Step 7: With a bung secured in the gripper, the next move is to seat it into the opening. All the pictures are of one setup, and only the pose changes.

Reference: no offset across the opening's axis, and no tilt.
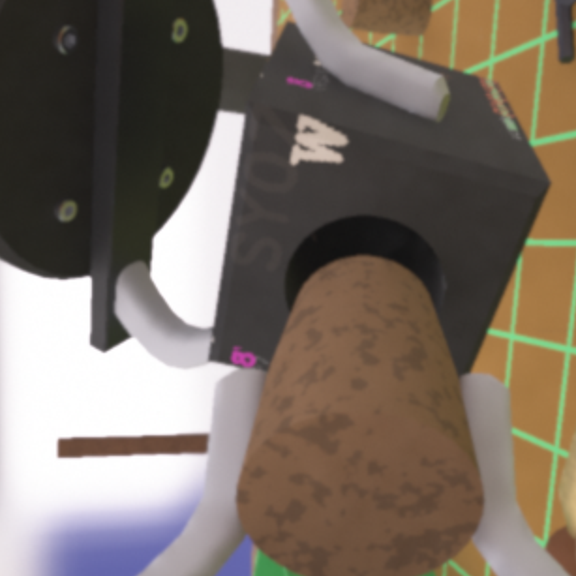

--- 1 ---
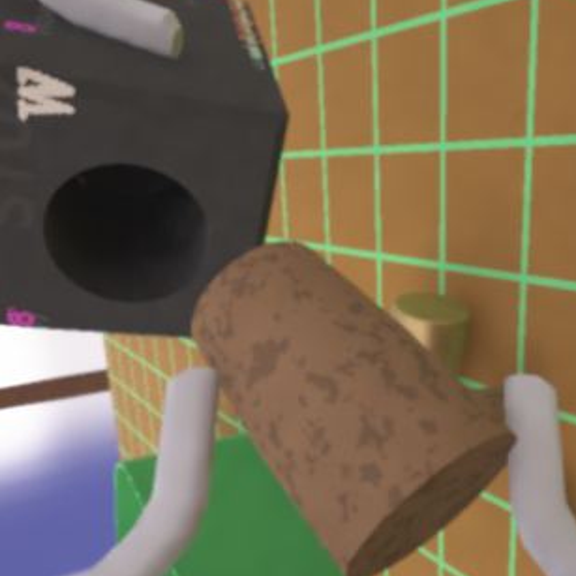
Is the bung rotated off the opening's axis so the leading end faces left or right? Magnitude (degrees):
Left, 26 degrees
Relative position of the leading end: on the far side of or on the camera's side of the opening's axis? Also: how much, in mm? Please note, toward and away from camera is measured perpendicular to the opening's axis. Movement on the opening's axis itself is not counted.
Camera's side, 4 mm
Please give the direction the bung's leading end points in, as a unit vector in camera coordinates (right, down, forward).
[-0.61, -0.70, 0.37]

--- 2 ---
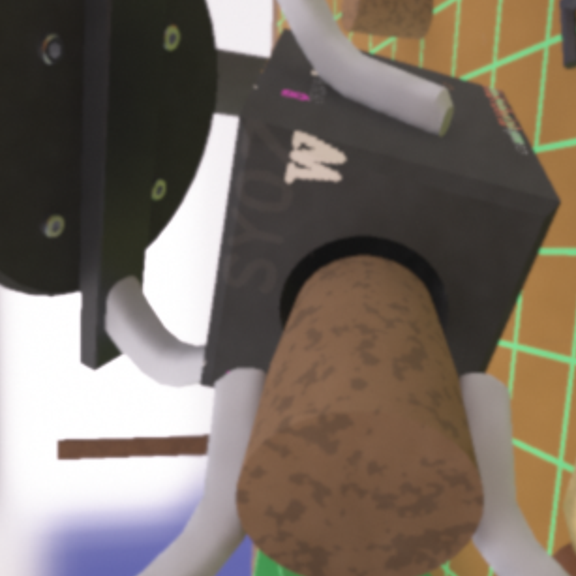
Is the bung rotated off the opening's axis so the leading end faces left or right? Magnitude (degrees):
0 degrees
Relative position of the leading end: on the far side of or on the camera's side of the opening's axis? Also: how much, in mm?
0 mm
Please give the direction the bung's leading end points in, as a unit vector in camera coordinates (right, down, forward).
[0.00, -0.61, 0.79]

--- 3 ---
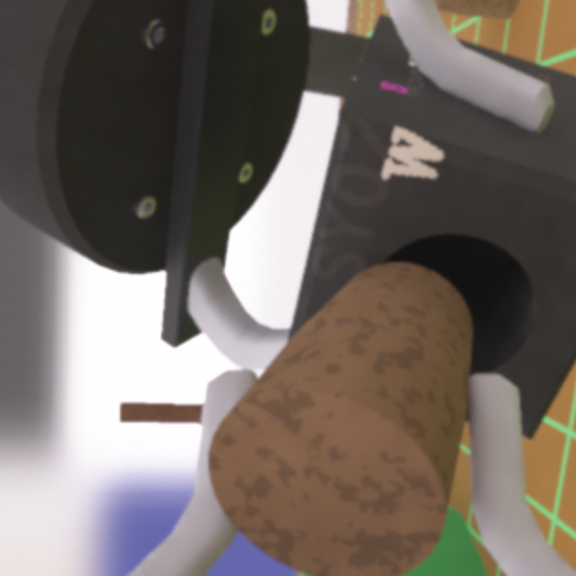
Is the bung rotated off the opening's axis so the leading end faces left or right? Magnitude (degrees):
Right, 9 degrees
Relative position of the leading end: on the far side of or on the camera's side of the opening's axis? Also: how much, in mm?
Far side, 2 mm
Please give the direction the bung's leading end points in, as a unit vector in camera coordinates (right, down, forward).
[0.25, -0.54, 0.80]
